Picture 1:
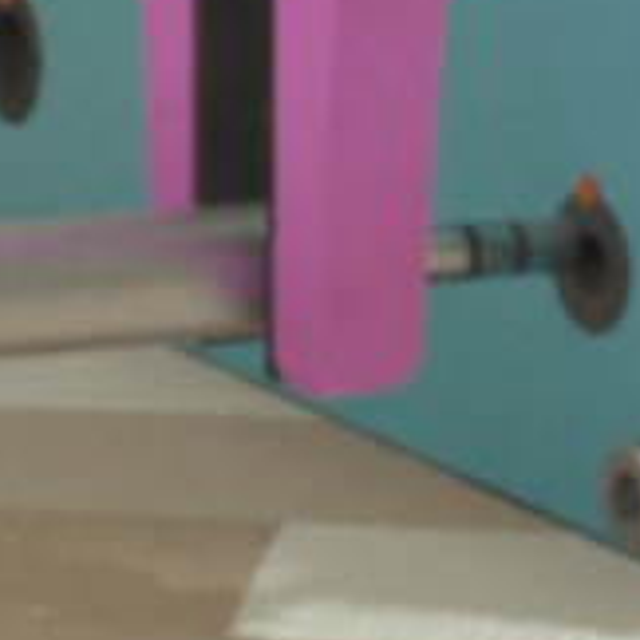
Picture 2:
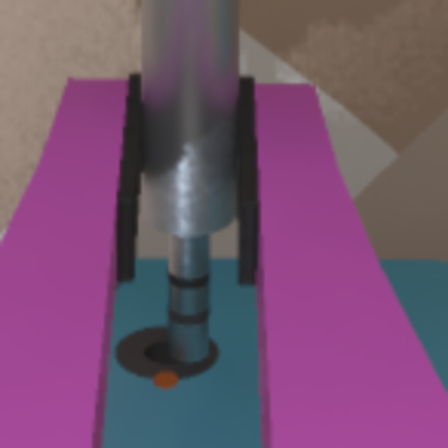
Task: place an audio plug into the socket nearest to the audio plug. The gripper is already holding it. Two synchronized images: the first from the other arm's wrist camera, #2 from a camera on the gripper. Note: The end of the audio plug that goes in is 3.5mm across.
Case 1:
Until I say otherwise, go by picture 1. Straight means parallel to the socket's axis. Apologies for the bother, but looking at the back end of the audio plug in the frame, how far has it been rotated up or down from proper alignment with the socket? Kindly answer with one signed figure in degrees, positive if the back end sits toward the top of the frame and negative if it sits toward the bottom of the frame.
+3°
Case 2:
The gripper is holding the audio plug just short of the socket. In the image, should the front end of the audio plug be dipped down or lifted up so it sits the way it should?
up
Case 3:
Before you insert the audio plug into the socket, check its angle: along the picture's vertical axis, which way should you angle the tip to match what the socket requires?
Up
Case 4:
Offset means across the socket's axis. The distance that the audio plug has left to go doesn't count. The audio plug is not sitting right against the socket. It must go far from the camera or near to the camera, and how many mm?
Near to the camera, by 1.5 mm.
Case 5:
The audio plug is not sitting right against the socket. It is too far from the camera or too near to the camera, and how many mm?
Too far from the camera, by 1.5 mm.
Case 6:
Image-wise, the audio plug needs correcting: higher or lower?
Lower
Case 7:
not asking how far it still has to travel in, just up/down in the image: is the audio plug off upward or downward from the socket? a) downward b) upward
b
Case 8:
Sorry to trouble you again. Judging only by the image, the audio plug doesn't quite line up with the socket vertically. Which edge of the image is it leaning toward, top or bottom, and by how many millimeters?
Top, 1.4 mm
